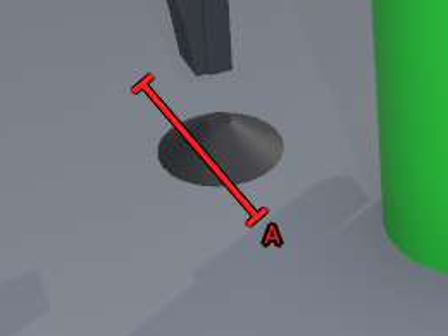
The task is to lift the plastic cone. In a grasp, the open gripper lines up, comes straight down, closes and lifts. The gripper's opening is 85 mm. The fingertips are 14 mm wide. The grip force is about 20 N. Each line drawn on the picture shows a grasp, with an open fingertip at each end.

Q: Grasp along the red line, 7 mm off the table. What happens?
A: It slips out of the fingers as they lift.
